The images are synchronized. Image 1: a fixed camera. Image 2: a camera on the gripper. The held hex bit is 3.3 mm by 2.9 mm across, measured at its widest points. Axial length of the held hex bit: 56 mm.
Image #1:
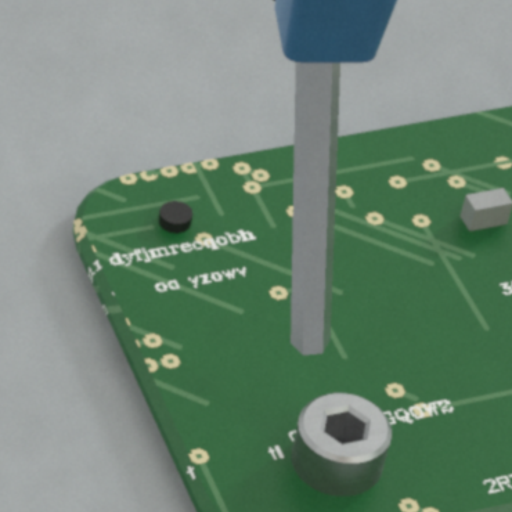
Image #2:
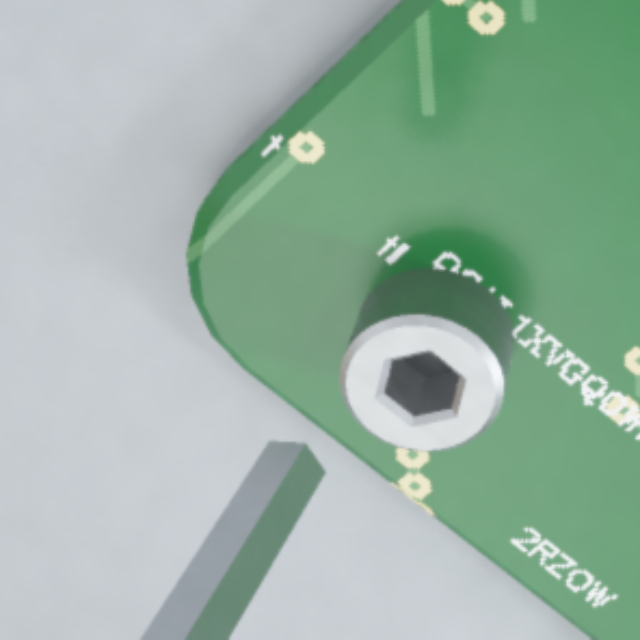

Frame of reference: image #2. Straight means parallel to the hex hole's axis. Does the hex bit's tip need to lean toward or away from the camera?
It needs to lean toward the camera.

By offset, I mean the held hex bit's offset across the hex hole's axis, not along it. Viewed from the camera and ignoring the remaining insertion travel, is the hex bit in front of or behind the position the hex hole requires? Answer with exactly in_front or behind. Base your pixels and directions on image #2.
in_front

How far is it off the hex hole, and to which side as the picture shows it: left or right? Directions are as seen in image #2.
4.7 mm to the left

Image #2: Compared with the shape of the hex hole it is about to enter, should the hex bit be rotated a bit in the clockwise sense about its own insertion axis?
No

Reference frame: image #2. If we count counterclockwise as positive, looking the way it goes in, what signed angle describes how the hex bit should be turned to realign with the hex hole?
14°

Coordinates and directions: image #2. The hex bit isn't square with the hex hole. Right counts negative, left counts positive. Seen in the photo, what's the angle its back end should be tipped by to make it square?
-7°
